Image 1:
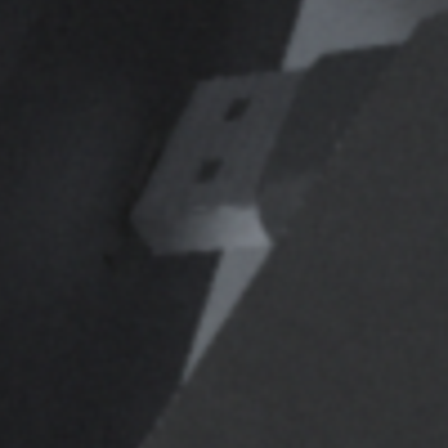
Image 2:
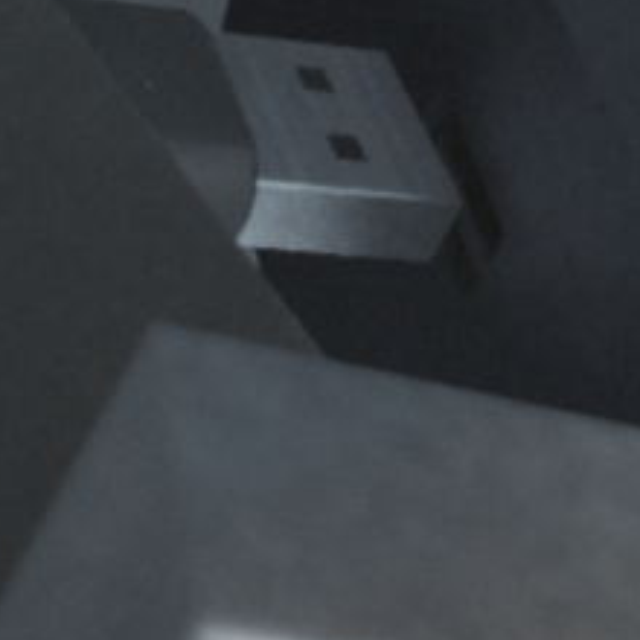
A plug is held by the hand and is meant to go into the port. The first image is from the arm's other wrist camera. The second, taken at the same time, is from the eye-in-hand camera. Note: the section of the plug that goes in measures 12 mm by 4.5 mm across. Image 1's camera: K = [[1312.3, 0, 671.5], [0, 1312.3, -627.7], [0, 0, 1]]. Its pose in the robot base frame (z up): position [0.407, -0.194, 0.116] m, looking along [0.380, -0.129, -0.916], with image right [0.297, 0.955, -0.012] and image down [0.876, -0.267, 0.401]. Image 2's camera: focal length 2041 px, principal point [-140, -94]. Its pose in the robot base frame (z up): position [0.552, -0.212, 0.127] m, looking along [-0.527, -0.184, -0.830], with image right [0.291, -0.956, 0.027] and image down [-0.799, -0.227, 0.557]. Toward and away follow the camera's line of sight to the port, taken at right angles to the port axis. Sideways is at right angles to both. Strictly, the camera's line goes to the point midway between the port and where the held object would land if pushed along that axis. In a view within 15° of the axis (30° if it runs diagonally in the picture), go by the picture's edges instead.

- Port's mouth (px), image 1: [146, 199]
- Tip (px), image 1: [177, 164]
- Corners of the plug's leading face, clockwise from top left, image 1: [198, 79], [222, 115], [153, 257], [126, 219]
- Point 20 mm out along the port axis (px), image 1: [377, 152]
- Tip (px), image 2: [408, 154]
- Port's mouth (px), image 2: [452, 189]
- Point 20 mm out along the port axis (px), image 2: [100, 110]
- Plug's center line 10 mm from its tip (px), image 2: [240, 136]
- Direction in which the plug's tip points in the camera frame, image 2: [0.96, 0.13, 0.26]
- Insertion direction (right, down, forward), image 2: [0.96, 0.23, 0.18]
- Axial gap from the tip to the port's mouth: 0.0018 m
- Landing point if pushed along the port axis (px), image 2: [439, 161]
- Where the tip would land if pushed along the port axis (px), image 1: [157, 168]

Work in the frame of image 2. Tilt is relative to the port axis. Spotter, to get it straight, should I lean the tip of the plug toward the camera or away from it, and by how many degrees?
Toward the camera, 4°

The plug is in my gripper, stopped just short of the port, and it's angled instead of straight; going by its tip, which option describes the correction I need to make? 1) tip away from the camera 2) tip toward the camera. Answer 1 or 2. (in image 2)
2

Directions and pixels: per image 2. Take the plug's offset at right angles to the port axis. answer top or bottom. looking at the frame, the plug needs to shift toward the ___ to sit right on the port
bottom

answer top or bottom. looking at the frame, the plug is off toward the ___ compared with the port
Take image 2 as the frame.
top

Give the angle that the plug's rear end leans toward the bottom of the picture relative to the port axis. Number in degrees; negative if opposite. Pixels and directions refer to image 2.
6

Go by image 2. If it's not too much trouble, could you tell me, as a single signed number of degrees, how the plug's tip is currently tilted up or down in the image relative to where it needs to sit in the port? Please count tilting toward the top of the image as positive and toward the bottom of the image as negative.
+6°

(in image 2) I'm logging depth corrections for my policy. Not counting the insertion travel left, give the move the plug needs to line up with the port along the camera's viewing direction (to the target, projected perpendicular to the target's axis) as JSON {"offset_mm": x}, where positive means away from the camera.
{"offset_mm": -2.1}

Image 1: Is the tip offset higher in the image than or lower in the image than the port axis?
Higher
